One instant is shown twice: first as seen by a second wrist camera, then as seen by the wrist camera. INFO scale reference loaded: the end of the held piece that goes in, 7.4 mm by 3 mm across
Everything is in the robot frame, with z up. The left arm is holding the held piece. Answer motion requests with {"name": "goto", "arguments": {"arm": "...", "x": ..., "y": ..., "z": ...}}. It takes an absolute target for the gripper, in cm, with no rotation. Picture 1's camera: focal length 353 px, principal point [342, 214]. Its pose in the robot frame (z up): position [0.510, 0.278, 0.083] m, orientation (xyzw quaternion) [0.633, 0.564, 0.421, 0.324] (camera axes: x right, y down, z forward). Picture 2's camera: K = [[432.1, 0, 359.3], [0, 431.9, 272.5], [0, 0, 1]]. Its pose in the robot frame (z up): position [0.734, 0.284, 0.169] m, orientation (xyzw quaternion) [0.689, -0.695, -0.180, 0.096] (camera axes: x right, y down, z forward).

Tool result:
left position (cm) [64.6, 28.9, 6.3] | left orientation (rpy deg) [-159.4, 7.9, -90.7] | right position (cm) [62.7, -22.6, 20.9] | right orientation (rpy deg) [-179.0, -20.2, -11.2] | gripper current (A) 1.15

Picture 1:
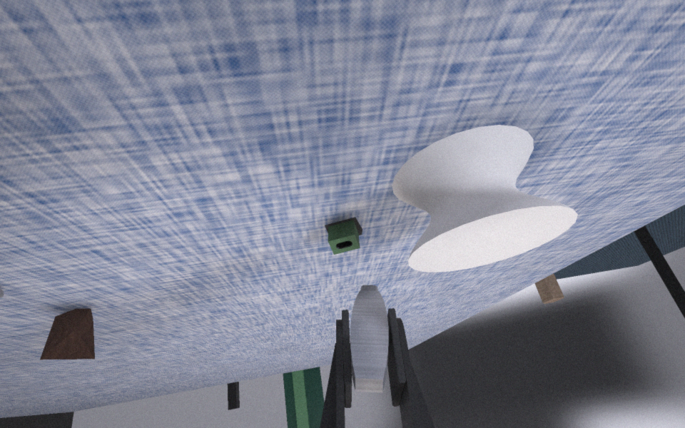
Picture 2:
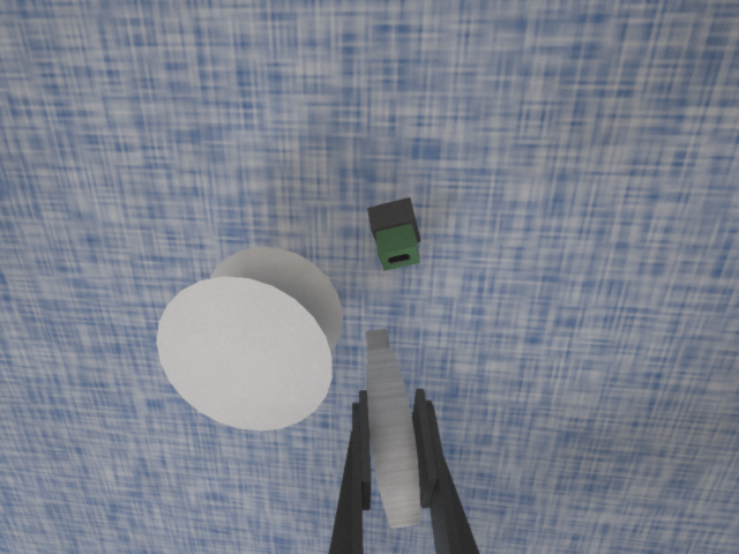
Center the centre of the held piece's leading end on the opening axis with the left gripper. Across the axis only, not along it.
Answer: {"name": "goto", "arguments": {"arm": "left", "x": 64.7, "y": 27.9, "z": 6.2}}
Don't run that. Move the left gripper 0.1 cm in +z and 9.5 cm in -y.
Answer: {"name": "goto", "arguments": {"arm": "left", "x": 64.6, "y": 19.4, "z": 6.4}}
